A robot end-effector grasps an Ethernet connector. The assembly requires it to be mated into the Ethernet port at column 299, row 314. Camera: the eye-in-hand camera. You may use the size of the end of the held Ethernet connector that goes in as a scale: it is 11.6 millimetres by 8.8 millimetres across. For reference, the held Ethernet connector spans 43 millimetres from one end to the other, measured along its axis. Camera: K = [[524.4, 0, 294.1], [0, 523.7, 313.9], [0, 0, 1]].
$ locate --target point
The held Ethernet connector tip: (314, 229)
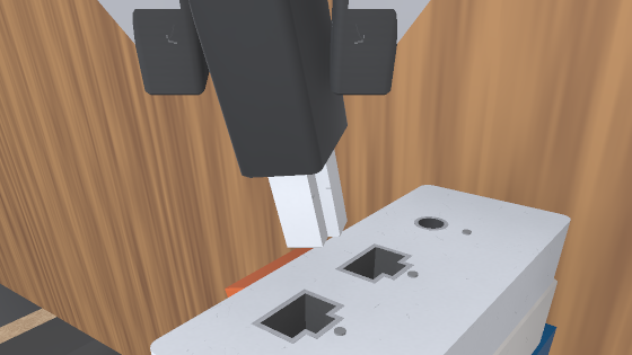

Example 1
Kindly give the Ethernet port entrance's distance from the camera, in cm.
8.9 cm
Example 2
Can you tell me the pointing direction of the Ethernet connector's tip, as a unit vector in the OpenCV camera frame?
[0.22, 0.74, 0.63]
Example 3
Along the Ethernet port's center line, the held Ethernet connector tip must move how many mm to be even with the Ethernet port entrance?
10 mm
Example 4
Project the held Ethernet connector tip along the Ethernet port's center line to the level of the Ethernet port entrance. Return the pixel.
(314, 276)
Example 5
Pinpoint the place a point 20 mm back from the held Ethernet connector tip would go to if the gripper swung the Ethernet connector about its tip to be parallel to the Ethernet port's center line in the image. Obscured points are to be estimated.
(314, 114)
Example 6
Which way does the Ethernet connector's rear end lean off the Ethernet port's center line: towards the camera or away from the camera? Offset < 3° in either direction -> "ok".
towards
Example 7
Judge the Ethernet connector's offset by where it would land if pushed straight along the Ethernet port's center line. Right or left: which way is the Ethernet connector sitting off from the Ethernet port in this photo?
right
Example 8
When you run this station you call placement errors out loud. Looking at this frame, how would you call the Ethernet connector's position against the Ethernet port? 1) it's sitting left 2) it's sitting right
2
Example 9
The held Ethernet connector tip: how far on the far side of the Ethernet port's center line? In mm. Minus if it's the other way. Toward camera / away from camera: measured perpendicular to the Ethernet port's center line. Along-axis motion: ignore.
13
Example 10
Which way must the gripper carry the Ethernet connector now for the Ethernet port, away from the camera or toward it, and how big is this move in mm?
Toward the camera, 13 mm.
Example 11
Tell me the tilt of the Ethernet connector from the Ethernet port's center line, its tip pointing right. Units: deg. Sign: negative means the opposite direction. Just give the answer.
11
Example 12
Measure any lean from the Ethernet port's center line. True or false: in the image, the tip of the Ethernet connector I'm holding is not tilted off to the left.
True
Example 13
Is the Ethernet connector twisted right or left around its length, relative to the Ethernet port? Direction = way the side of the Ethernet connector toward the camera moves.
right
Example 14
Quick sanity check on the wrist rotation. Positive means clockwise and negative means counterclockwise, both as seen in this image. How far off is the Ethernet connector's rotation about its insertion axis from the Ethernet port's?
-20°
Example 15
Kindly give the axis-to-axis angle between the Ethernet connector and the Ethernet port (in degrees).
13
